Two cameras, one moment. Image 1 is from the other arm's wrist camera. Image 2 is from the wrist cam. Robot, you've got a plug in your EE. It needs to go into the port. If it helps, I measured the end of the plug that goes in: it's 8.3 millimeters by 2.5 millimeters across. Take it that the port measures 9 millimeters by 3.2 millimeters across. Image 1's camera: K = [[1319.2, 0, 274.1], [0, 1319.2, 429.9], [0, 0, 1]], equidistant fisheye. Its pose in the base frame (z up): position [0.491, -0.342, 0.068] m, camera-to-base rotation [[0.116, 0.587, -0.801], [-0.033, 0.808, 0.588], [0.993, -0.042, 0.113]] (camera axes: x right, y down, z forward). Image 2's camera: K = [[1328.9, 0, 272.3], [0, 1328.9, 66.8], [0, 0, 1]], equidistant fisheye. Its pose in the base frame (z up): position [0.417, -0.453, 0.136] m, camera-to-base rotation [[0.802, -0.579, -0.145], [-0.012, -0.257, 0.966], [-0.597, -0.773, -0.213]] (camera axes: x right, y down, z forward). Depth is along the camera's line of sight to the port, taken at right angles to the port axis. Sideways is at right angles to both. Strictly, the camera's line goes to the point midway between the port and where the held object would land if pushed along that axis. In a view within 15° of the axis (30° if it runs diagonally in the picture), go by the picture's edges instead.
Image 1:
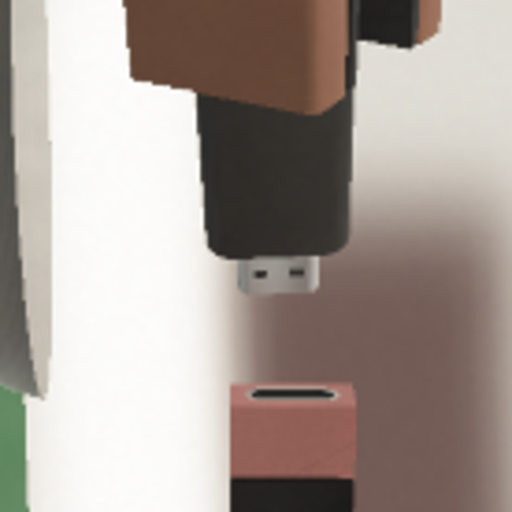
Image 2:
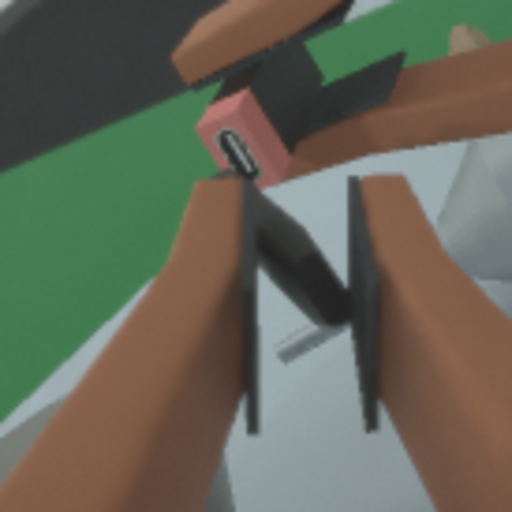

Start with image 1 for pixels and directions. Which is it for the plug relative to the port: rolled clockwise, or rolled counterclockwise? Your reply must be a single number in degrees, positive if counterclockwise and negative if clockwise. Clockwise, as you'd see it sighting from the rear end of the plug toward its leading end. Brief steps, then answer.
Across its leading end, its midline runs from [238, 288] to [318, 284]
Matched to the port, that would run from [238, 287] to [318, 285]
So it's rolled about 2° counterclockwise
So: 2

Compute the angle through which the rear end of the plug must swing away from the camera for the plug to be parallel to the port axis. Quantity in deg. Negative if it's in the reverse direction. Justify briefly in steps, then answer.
If it were straight, the plug would be seen about 75° from end-on
It's seen about 43° from end-on
Its rear end leans 75 - 43 = 32° towards the camera, so its leading end points away from the camera
So: 32

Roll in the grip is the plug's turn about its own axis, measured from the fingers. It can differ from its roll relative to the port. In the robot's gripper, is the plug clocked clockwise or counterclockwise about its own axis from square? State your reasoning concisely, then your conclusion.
Across its leading end, its midline runs from [238, 288] to [318, 284]
Square in the fingers, that would run from [244, 272] to [313, 300]
So it's rolled about 32° counterclockwise
So: Counterclockwise

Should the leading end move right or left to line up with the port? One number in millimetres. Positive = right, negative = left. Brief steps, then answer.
Leading end at [278, 286], port at [292, 394]
Gap along the axis ≈ 12.1 mm
Pushed straight in, it lands at [277, 396]
Its miss has a component of 15.1 px left
Scale that way ≈ 9.39 px/mm
Offset = 15.1 / 9.39 = 1.6 mm
So: 1.6
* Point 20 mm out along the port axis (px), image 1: [295, 210]
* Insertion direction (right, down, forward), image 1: [-0.01, 0.93, 0.36]
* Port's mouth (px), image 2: [238, 155]
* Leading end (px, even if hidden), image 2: [228, 201]
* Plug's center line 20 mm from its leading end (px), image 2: [268, 238]
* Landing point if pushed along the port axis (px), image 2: [247, 162]
